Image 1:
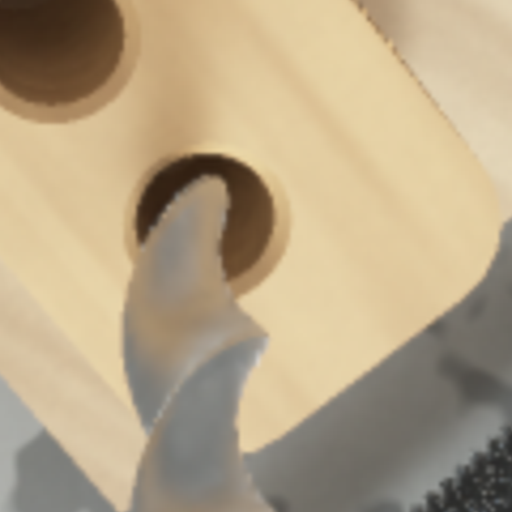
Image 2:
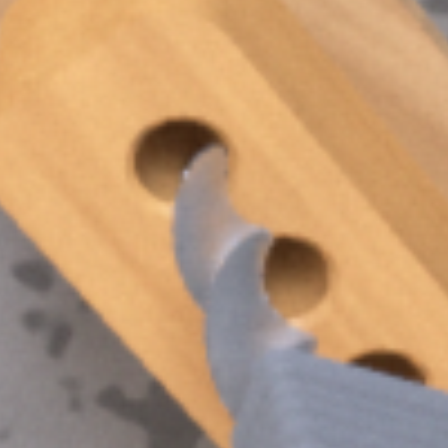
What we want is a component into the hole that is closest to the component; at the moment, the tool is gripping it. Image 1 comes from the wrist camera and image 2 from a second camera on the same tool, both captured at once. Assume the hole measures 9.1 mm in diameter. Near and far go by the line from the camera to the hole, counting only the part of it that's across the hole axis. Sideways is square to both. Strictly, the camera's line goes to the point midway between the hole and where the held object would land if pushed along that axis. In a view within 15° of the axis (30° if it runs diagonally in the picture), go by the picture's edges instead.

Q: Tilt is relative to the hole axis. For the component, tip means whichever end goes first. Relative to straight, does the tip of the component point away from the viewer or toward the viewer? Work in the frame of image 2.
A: away
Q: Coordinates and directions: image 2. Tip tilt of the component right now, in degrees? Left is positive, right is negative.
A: +7°
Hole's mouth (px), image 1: (207, 224)
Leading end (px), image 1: (187, 233)
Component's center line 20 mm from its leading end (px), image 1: (199, 387)
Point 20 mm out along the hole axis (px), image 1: (259, 335)
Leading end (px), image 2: (201, 186)
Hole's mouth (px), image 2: (182, 167)
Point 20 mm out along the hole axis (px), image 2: (185, 273)
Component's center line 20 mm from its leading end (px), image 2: (231, 268)
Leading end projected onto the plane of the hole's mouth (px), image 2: (200, 171)
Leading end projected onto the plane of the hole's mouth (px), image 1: (180, 218)
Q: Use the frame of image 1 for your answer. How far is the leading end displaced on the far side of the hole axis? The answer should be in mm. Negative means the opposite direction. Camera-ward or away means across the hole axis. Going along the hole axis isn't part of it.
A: -1.2
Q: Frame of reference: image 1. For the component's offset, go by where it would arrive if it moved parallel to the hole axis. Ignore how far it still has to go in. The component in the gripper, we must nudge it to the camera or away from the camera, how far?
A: Away from the camera, 1.2 mm.
